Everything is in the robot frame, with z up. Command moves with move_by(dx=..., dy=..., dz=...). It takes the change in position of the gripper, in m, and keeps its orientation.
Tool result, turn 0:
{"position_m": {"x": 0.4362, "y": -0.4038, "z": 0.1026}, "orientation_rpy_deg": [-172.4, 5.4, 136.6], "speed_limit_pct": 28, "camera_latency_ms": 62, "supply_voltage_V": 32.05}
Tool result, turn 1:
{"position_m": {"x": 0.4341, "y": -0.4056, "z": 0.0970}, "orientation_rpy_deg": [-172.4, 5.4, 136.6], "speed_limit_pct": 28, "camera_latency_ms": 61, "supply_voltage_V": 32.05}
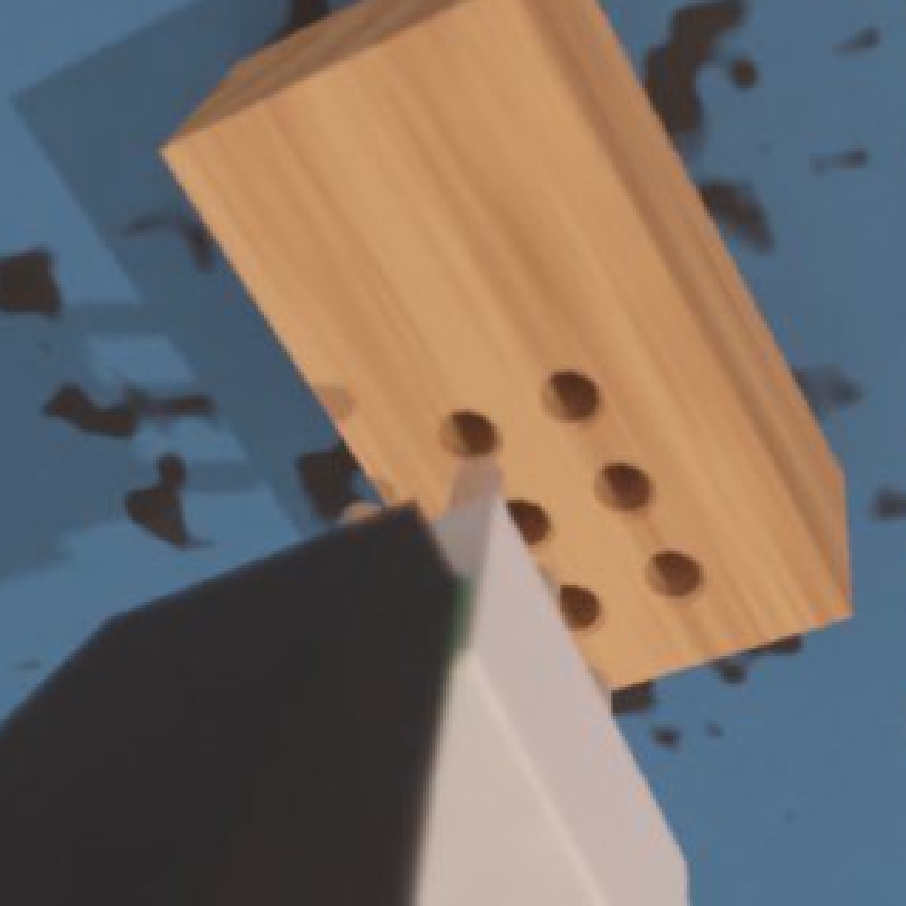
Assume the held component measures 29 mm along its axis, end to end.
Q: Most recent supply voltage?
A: 32.05 V
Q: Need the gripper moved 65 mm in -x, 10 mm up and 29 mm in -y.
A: move_by(dx=-0.0650, dy=-0.0290, dz=0.0100)
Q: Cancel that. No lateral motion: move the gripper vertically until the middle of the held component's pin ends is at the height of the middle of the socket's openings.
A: move_by(dx=0.0000, dy=0.0000, dz=-0.0128)
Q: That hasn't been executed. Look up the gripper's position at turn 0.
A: {"x": 0.4362, "y": -0.4038, "z": 0.1026}
